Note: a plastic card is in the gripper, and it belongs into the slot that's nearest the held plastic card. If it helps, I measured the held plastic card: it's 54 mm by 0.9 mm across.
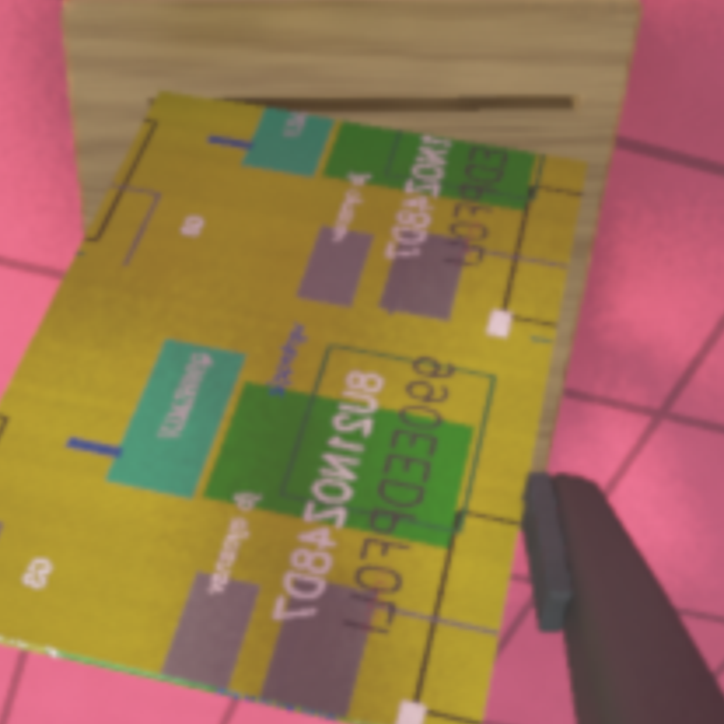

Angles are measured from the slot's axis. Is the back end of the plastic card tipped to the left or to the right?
left
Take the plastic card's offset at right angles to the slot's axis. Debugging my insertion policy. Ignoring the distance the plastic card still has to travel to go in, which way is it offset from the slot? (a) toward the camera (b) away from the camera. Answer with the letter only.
a
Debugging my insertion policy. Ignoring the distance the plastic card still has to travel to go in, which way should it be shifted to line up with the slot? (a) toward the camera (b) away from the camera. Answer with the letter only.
b
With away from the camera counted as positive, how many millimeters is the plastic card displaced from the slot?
-4 mm
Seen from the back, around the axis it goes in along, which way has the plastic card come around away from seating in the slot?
Clockwise
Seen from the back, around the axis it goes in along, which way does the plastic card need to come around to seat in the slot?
Counterclockwise
